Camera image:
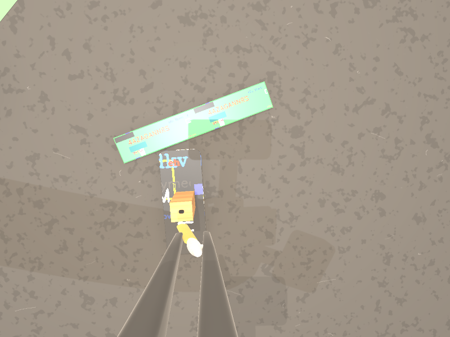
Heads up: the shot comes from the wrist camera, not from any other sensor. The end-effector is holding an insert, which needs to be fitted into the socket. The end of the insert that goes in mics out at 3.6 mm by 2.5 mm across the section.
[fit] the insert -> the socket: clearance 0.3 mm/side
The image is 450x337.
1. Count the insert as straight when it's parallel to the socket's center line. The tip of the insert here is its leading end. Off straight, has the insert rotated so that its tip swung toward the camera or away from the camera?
Away from the camera

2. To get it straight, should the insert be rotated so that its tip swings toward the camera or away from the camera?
Toward the camera

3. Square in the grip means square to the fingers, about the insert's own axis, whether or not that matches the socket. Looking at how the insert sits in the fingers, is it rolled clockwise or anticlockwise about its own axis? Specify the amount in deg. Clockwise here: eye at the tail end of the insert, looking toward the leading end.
Unclear from this view: probably between 35° clockwise and 13° anticlockwise. I'd look again from closer, or from another side.
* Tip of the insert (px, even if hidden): (180, 223)
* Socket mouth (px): (181, 211)

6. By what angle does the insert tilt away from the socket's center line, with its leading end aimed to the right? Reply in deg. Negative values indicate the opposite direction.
-13

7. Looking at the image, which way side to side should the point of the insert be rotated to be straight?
Right

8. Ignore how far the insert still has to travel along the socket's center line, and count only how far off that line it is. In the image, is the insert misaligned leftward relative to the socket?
No

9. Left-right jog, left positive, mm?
2 mm
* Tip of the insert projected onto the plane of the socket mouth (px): (184, 209)
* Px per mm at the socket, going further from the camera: 1.3
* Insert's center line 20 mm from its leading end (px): (186, 233)
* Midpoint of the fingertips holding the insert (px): (193, 236)

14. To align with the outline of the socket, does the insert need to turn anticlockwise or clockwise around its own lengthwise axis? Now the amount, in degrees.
Can't tell exactly from this view: somewhere between 10° clockwise and 38° anticlockwise. I'd look again from closer, or from another side.
